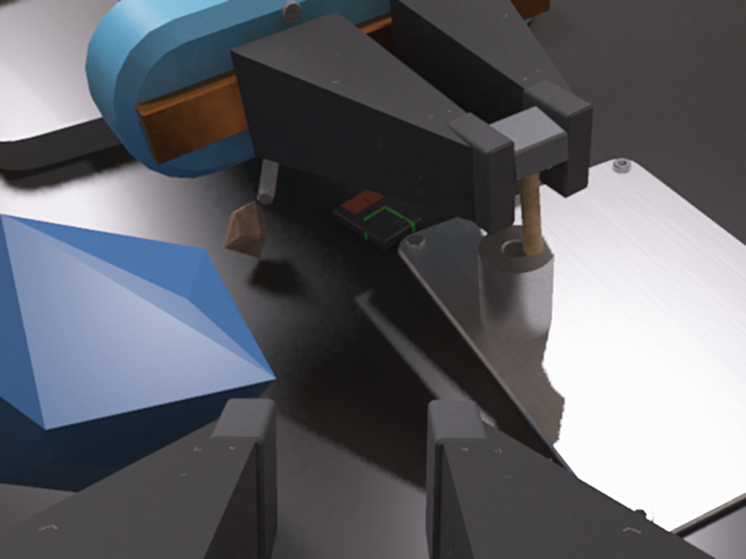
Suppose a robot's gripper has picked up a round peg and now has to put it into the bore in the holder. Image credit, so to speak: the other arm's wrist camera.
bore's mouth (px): (516, 248)
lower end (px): (533, 250)
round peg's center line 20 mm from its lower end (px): (529, 181)
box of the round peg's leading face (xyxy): [525, 245, 540, 255]
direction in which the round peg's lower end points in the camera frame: [0.16, 0.71, 0.69]
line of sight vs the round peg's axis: 47 degrees
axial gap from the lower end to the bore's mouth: 3.4 mm
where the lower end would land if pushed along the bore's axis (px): (532, 261)
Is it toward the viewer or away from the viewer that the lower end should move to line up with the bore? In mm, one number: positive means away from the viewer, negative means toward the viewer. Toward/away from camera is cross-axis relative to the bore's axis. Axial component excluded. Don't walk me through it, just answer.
4.7
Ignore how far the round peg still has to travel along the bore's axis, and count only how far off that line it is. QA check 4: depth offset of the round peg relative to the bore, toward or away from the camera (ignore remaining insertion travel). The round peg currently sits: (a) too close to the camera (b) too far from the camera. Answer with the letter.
a
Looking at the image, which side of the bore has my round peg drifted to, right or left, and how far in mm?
Right, 3.9 mm
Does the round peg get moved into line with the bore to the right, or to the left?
left
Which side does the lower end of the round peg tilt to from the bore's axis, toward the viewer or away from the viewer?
away
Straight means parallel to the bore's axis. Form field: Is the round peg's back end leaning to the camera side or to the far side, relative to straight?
The back end leans 3° to the camera side.
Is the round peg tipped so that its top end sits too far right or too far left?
left
